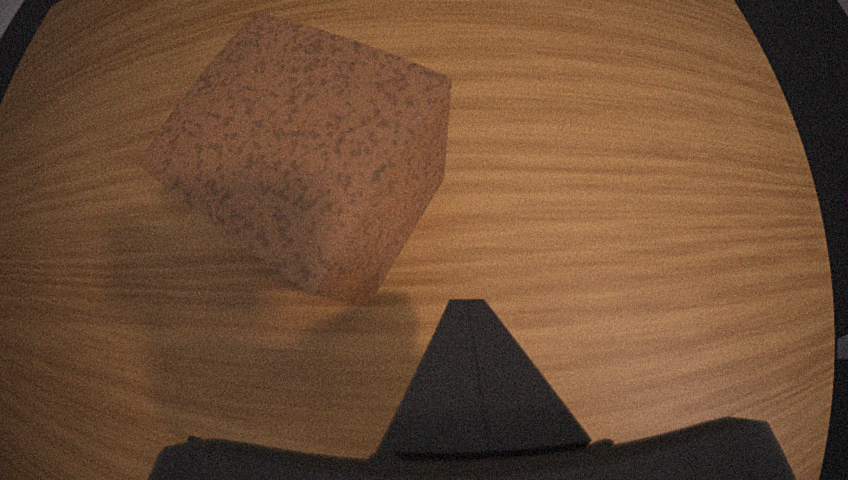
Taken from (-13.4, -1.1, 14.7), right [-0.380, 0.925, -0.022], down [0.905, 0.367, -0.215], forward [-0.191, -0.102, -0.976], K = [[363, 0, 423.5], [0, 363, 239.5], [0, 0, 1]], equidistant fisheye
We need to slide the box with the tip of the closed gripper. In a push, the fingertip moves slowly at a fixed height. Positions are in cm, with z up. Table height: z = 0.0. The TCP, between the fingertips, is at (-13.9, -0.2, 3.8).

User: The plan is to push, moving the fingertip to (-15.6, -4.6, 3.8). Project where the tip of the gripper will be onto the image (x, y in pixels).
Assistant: (356, 211)

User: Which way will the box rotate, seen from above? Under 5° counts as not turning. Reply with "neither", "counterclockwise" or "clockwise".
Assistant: neither

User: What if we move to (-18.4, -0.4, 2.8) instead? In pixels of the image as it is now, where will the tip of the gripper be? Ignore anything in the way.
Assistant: (503, 191)
